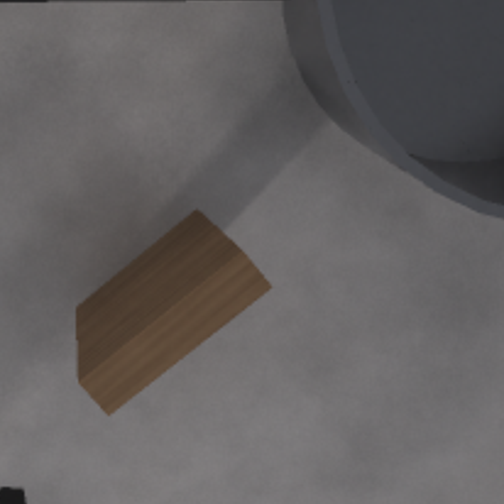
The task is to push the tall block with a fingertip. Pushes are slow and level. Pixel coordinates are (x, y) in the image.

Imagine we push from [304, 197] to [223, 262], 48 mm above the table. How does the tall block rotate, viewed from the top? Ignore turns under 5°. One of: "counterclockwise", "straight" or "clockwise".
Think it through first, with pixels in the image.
In the image, it goes mostly left.
The center of mass is at [158, 299]. Projected to the push's height, it's at [163, 310].
The push's line passes through the center of mass.
Pushing left, through the center of mass, slides it with almost no turn.
Answer: straight
